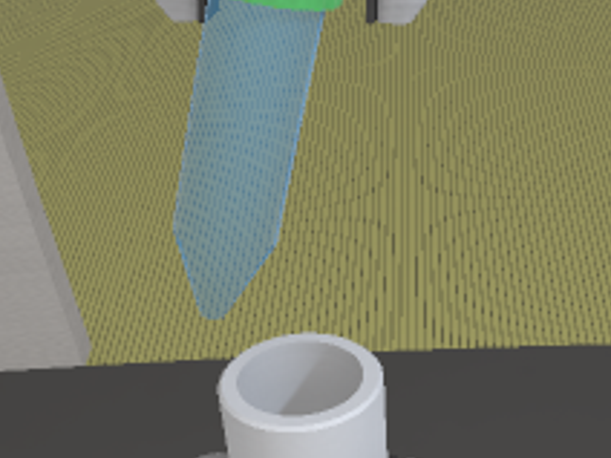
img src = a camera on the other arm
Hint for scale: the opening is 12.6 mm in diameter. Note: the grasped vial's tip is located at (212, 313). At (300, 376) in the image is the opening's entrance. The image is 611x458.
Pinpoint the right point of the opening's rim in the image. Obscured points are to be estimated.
(362, 368)

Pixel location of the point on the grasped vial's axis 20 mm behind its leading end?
(240, 142)

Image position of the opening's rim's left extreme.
(236, 385)

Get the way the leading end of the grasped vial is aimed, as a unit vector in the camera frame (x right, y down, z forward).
[-0.21, 0.77, 0.60]

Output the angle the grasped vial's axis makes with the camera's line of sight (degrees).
59 deg

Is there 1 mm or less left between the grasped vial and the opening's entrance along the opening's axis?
yes

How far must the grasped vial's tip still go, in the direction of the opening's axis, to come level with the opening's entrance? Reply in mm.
0.9 mm

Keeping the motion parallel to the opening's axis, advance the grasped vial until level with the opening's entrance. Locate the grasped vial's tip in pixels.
(213, 319)

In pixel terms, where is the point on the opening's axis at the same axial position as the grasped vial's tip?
(299, 369)

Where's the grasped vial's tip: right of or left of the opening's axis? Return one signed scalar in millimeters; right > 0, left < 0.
-8.1

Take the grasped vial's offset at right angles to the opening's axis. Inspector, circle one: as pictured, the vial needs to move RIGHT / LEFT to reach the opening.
Right

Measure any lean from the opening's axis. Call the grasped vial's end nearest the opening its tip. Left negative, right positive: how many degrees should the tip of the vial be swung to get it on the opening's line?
15°

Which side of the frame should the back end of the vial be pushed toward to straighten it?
Left

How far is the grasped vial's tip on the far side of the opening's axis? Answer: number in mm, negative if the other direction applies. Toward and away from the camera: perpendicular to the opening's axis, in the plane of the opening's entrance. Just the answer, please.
12.9
